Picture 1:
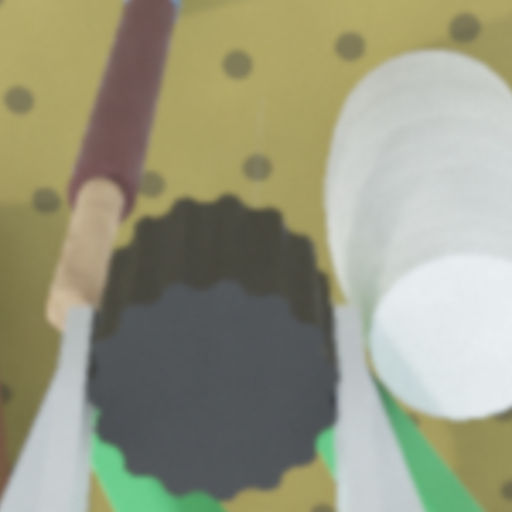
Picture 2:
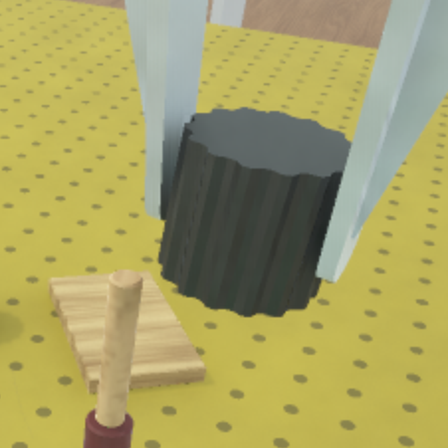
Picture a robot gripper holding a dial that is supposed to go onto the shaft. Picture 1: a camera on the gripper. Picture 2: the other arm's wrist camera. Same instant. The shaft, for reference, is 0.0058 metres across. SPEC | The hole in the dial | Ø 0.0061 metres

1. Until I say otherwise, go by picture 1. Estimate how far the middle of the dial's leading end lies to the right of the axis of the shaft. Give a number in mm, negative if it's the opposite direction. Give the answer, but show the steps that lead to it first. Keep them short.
Leading end at (216, 299), shaft at (71, 312)
Gap along the axis ≈ 4.5 mm
Pushed straight on, it lands at (217, 280)
Its miss has a component of 138.6 px to the right
Scale that way ≈ 8.68 px/mm
Offset = 138.6 / 8.68 = 16.0 mm
Answer: 16.0
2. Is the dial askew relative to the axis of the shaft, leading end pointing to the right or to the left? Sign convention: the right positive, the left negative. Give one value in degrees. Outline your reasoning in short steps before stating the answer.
Leading end at (216, 299)
20 mm back along its center line: (213, 388)
If it were straight, that would be at (206, 394)
The difference has a component of 5.3 px to the right
At about 9.92 px/mm, that's 5.3 / 9.92 = 0.5 mm
Its back end leans asin(0.5 / 20) = 1° that way, so its leading end points to the left
Answer: -1
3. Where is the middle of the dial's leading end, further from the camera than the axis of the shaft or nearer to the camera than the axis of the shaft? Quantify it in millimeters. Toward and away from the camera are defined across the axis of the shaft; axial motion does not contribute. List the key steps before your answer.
Picture 1: leading end at (216, 299), shaft at (71, 312)
Picture 2: leading end at (236, 273), shaft at (126, 276)
Let g be the gap along the axis, d the offset away from picture 1's camera, and s the offset to the right in picture 1
s ≈ 16.0 mm
In picture 1 it looks -5.6 mm out along the axis: 0.51 g + 0.86 d - 0.08 s = -5.6
In picture 2 it looks 2.2 mm out along the axis: 0.87 g - 0.4 d - 0.3 s = 2.2
Solving: g = 4.5 mm, d = -7.7 mm
Answer: Nearer, 7.7 mm
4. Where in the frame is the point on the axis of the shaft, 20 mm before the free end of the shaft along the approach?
(46, 406)
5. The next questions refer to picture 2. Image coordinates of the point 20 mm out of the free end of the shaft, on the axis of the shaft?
(140, 159)
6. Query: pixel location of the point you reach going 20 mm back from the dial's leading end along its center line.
(271, 149)
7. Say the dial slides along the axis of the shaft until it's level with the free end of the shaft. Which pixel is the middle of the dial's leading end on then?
(231, 297)
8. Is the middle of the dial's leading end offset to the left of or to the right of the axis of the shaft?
Right
